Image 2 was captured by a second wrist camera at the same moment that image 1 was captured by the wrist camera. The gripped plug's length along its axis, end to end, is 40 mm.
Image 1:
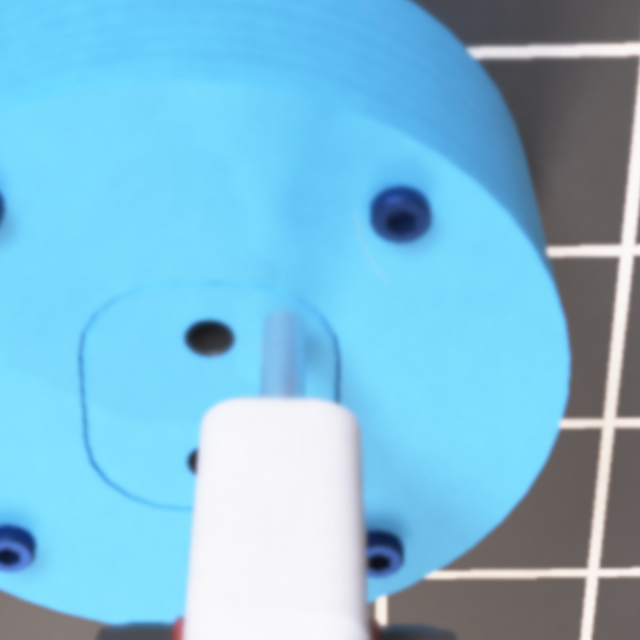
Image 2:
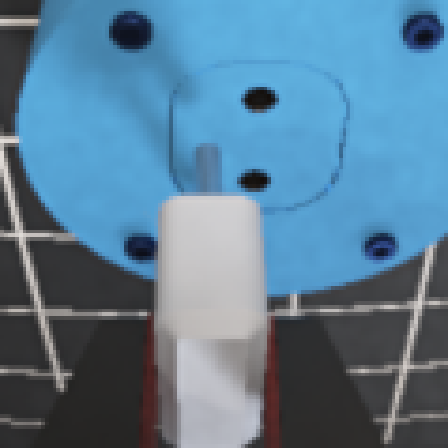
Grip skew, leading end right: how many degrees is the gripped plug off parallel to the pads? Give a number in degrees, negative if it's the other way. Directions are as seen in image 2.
-1.1

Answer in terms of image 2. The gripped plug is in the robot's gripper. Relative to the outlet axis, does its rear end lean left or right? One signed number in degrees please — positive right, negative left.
1.1

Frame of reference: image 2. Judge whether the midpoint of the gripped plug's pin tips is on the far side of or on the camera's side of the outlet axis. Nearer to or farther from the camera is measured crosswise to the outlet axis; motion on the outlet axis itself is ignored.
Far side

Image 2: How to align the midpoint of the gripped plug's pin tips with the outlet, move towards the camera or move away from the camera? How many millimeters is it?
Towards, 6.8 mm

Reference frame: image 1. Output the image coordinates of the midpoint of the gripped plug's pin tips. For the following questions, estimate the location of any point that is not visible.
[283, 387]

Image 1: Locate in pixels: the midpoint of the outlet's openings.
[210, 402]

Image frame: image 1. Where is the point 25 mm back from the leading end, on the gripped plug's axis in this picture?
[278, 614]

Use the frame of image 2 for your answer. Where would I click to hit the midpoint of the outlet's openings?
[257, 142]

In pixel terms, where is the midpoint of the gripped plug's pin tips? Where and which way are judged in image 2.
[207, 191]

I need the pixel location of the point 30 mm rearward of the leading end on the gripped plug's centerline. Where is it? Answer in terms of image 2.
[210, 342]

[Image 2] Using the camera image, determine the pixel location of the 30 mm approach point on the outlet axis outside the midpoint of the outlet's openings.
[263, 291]

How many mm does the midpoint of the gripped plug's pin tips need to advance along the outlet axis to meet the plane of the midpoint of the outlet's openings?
4.4 mm

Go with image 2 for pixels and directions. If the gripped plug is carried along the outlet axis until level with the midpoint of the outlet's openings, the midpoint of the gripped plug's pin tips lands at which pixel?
[207, 171]

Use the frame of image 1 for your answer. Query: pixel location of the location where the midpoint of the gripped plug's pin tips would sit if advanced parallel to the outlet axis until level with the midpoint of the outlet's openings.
[283, 355]

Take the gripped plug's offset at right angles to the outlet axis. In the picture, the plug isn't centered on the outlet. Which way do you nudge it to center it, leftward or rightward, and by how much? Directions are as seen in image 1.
Leftward, 7.8 mm

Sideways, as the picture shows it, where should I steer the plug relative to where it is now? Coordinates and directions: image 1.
Further left
